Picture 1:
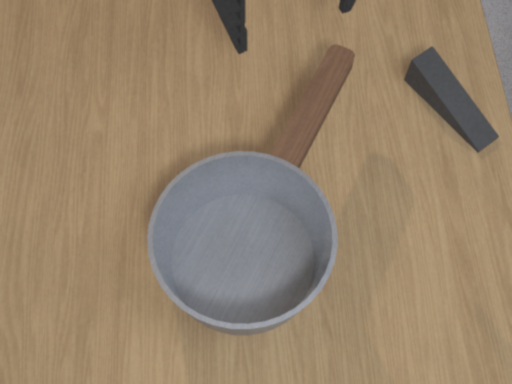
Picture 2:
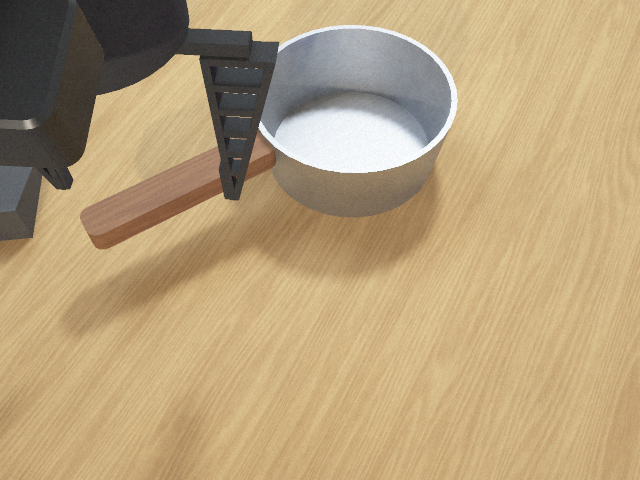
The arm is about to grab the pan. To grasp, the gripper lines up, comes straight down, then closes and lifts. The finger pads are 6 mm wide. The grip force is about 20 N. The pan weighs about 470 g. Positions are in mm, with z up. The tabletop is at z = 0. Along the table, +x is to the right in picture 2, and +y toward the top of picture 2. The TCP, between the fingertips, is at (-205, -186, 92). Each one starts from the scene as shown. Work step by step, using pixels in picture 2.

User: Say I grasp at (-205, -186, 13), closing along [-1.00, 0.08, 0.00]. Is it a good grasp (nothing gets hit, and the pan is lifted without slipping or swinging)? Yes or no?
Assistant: Open fingertips: (113, 268) and (242, 277)
Their height above the table: 13 mm
Way in: a finger hits the pan at (92, 235).
Answer: No

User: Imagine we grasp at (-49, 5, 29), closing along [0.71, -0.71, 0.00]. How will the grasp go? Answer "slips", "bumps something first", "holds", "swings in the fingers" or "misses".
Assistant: Open fingertips: (379, 11) and (460, 60)
Their height above the table: 29 mm
Way in: clear.
Between the pads: nothing. They close 28 mm to the side of it.
Answer: misses
